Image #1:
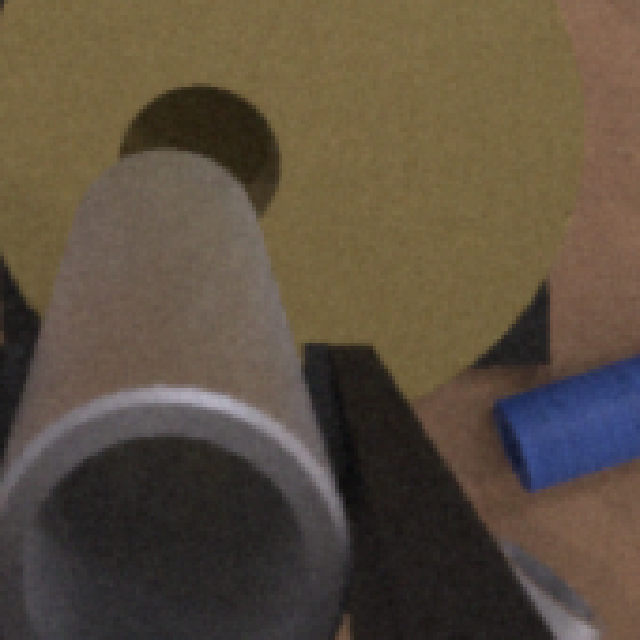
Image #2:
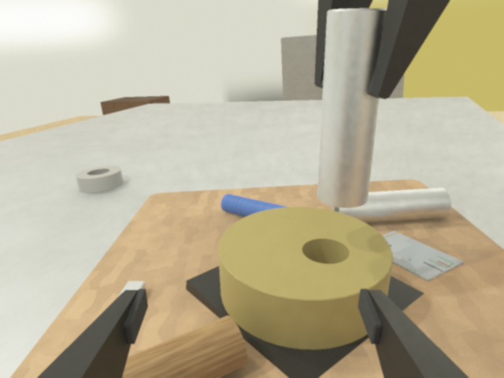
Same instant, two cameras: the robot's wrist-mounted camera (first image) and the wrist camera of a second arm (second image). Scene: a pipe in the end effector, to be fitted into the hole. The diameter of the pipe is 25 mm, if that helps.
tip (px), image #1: (165, 242)
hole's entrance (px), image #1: (199, 165)
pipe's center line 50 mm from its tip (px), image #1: (165, 379)
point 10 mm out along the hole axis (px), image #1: (201, 178)
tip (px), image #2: (342, 197)
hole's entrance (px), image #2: (325, 250)
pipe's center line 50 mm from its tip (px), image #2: (350, 96)
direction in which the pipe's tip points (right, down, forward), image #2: [0.02, 0.92, 0.40]
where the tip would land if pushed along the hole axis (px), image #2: (337, 252)
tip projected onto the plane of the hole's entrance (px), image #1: (165, 189)
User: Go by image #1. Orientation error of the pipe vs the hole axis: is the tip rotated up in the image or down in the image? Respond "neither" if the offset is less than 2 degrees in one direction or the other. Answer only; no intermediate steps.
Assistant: neither
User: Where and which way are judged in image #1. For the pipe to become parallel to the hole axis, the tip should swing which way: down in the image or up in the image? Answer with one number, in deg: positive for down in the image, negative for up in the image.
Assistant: 0
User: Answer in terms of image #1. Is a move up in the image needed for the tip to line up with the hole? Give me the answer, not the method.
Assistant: yes
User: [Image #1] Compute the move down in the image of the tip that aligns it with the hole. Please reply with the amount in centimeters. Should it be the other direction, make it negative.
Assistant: -0.4
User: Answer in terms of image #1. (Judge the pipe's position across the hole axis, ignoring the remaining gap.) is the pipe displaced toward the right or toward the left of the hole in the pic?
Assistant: toward the left
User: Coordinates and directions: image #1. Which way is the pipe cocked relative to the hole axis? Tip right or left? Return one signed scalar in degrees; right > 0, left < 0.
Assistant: 0
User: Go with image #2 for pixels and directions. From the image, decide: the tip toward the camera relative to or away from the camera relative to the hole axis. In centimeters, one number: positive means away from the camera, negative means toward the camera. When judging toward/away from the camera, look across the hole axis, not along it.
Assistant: -0.1
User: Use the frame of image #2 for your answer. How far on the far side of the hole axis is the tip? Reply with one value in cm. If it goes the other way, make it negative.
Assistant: -0.1
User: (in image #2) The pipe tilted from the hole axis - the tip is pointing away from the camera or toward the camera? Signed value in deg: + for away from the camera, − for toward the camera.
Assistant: 0
